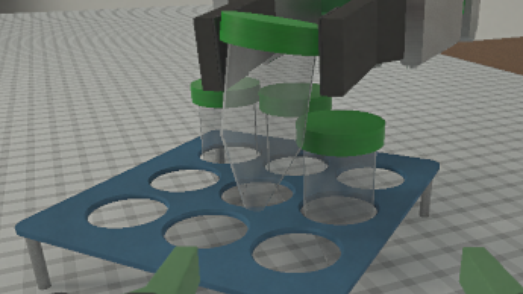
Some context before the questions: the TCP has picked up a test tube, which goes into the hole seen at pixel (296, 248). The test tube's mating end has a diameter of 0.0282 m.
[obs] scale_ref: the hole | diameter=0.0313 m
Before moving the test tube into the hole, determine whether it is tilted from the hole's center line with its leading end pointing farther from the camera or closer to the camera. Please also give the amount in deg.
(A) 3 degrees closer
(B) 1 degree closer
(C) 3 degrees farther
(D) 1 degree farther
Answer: A
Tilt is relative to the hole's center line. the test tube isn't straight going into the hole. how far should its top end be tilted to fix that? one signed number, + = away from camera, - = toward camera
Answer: -3°
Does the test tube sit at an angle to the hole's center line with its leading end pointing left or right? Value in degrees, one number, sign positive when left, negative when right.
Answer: +9
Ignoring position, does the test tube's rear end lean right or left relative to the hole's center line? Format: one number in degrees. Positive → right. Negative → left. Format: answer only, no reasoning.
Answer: +9
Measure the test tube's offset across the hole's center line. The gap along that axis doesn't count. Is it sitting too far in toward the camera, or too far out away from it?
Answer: Too far out away from it
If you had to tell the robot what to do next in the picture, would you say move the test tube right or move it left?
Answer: I'd say move it right.
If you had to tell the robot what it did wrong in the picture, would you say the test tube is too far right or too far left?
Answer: I'd say it's too far left.
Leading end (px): (254, 207)
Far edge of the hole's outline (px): (294, 228)
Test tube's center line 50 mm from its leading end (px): (270, 64)
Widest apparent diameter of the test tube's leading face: 20 px
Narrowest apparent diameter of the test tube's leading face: 7 px
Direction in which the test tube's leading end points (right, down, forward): [-0.15, 0.91, 0.38]
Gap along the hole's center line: 11.5 mm
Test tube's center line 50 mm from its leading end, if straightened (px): (246, 64)
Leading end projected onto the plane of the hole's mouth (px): (255, 235)
